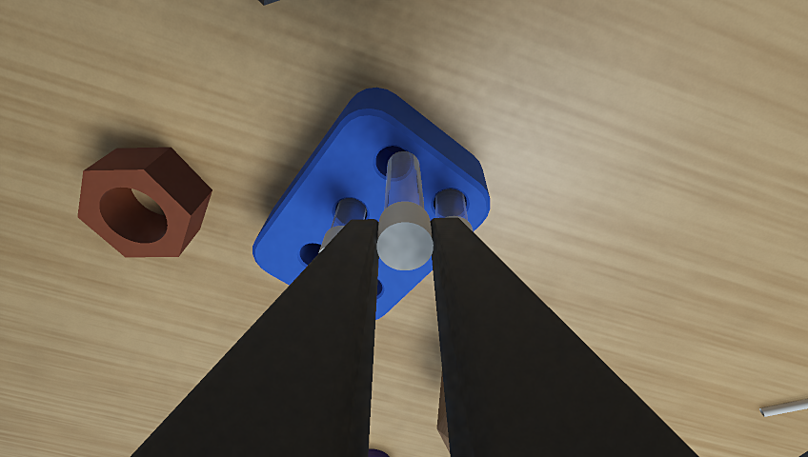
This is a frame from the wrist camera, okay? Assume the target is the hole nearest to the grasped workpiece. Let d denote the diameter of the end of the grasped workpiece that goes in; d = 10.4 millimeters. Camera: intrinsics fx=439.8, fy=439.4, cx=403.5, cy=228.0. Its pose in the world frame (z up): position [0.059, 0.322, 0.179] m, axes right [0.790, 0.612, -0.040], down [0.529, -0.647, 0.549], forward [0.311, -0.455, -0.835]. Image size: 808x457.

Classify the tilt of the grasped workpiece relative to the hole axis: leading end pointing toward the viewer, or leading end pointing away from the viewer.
Away
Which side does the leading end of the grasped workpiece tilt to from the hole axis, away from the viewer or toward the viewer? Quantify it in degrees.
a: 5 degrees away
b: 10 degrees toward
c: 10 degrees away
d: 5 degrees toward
a
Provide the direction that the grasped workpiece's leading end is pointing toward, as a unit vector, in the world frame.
[0.01, -0.09, -1.00]
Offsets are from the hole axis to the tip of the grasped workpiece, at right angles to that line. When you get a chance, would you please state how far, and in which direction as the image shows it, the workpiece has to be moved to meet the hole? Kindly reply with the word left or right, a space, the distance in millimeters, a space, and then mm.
left 3.4 mm
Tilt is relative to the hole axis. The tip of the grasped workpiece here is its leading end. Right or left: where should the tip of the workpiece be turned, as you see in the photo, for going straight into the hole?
right
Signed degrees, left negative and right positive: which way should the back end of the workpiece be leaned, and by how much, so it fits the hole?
-2°
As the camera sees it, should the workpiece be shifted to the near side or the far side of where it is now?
the far side
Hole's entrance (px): (393, 163)
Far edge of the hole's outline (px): (391, 179)
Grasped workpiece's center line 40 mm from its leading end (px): (404, 225)
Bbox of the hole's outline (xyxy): [375, 146, 410, 179]
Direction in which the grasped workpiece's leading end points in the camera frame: [-0.01, -0.48, 0.87]
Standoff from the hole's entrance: 4.3 mm
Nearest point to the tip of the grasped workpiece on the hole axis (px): (392, 169)
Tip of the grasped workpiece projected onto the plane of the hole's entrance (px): (404, 160)
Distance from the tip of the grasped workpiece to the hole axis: 3.8 mm
